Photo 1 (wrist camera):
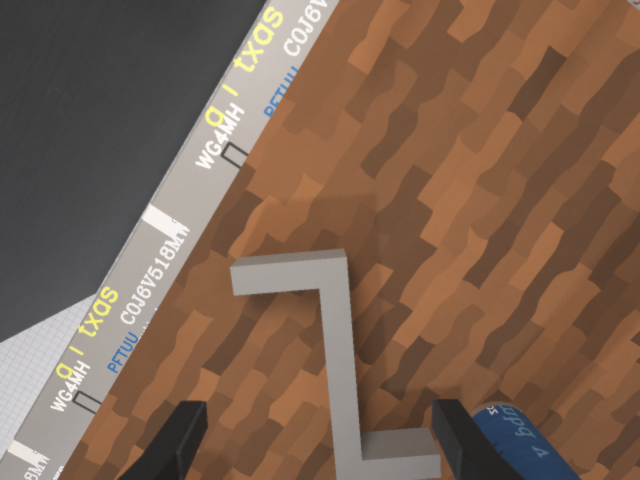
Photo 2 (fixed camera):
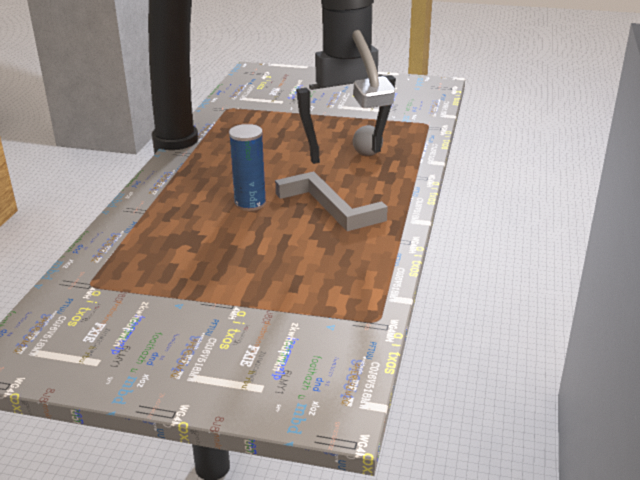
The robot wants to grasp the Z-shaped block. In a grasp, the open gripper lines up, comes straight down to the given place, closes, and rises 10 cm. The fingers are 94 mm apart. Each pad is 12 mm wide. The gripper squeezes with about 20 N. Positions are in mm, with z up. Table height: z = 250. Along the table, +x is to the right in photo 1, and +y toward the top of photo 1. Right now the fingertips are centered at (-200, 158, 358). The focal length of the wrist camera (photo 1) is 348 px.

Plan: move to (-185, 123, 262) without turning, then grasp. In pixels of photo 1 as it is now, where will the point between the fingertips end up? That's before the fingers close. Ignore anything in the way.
(339, 367)

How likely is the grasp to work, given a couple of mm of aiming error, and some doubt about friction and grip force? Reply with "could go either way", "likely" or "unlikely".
likely

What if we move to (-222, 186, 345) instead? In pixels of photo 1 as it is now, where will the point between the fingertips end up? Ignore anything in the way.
(268, 336)

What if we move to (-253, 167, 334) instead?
(208, 364)
